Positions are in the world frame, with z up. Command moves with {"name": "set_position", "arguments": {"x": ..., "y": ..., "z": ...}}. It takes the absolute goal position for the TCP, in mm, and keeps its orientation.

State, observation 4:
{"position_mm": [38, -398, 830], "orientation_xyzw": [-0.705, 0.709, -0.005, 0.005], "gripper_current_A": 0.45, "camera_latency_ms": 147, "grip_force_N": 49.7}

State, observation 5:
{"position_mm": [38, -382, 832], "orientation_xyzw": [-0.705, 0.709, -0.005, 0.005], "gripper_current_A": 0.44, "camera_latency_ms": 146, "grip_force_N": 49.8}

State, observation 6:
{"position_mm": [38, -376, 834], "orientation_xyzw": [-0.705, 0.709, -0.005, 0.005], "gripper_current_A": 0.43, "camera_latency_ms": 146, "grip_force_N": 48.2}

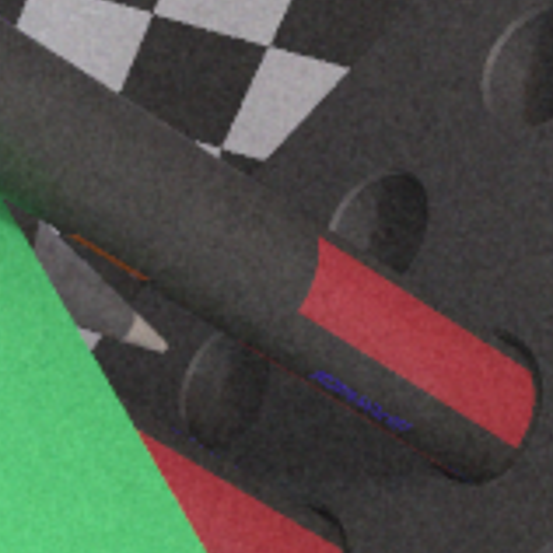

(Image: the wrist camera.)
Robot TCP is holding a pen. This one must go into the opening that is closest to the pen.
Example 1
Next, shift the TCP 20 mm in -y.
{"name": "set_position", "arguments": {"x": 38, "y": -396, "z": 834}}
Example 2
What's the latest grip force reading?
48.2 N
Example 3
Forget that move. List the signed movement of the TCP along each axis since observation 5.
[0, 6, 2]
